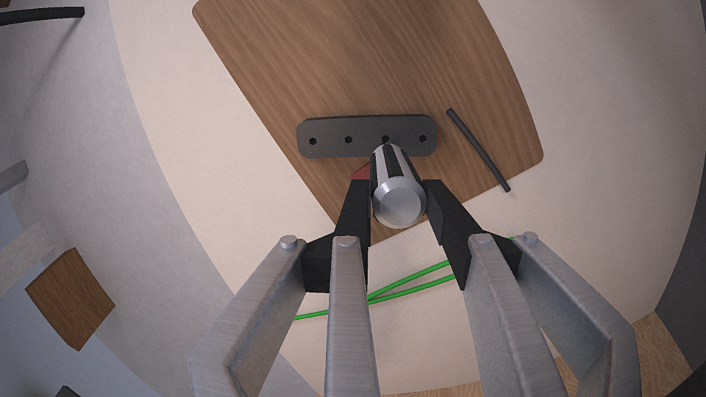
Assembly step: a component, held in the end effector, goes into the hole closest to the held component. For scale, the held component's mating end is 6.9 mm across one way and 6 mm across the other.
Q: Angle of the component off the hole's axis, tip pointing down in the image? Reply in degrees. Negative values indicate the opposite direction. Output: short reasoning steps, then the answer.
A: Tip at (384, 145)
50 mm back along its center line: (388, 158)
If it were straight, that would be at (383, 164)
The difference has a component of 5.9 px up in the image
At about 1.4 px/mm, that's 5.9 / 1.4 = 4.2 mm
Its back end leans asin(4.2 / 50) = 5° that way, so its tip points down in the image
=> 5

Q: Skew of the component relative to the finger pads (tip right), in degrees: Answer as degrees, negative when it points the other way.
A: 0

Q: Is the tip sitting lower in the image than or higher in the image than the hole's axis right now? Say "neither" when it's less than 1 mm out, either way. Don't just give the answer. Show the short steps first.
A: Tip at (384, 145), hole at (385, 139)
Gap along the axis ≈ 12.6 mm
Pushed straight in, it lands at (384, 141)
Its miss has a component of 2.3 px down in the image
Scale that way ≈ 1.09 px/mm
Offset = 2.3 / 1.09 = 2.1 mm
=> Lower

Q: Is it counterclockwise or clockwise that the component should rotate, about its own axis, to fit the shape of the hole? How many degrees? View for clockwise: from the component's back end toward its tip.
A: Hard to tell from this view: somewhere between 11° clockwise and 20° counterclockwise. I'd look again from closer, or from another side.

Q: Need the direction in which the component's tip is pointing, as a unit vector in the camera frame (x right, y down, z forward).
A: [0.05, -0.36, 0.93]

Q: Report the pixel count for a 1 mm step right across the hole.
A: 1.1

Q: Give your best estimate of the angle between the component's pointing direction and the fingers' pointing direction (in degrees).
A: 0

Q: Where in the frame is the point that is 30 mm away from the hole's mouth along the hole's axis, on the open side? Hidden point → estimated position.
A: (385, 148)

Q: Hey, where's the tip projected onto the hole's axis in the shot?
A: (385, 142)
